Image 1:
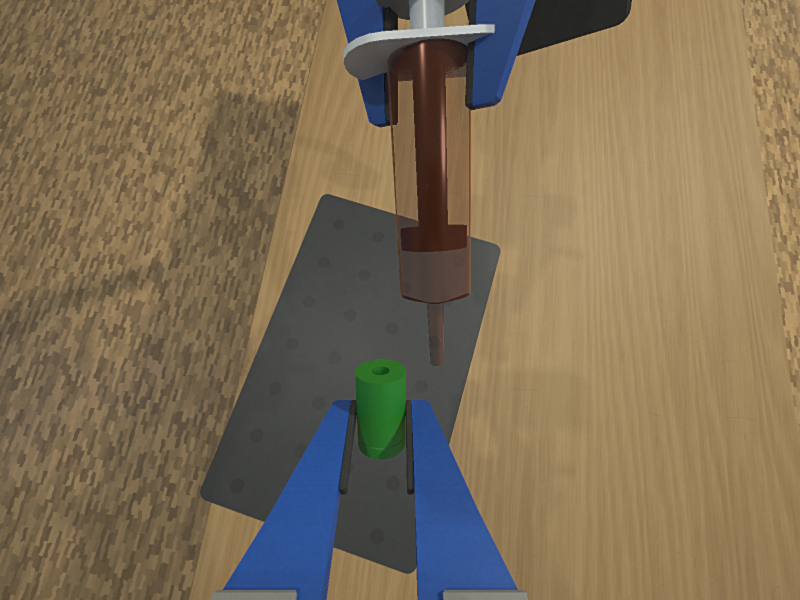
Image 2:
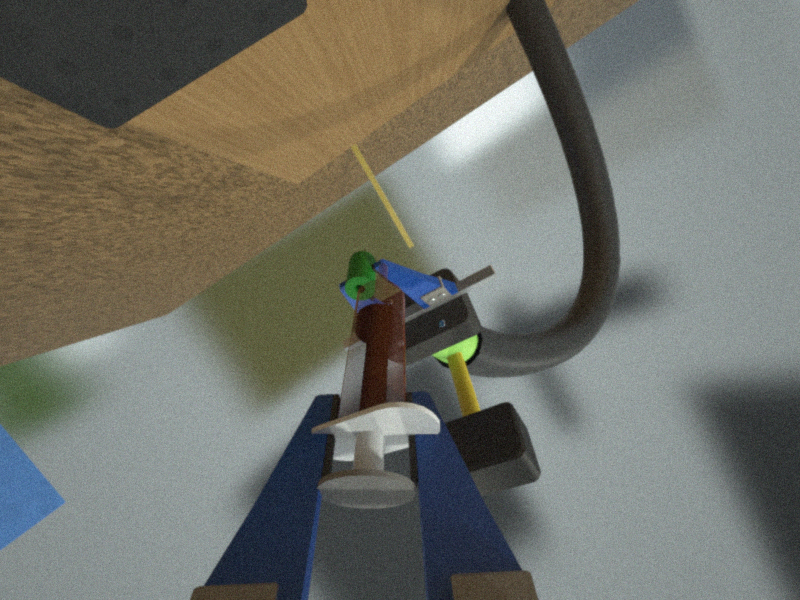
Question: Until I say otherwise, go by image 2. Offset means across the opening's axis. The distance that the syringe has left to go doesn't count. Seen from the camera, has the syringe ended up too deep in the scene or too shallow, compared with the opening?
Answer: Too shallow

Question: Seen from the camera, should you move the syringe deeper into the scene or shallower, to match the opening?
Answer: Deeper

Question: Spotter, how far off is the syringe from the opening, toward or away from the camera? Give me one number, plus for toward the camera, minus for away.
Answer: +15.4 mm

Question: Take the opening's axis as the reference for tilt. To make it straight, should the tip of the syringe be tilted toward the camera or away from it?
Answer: The tip should be tilted 3° away from the camera.

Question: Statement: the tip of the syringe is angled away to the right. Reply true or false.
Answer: true

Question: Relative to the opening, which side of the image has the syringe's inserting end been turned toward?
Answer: Right

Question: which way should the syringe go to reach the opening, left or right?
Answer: left
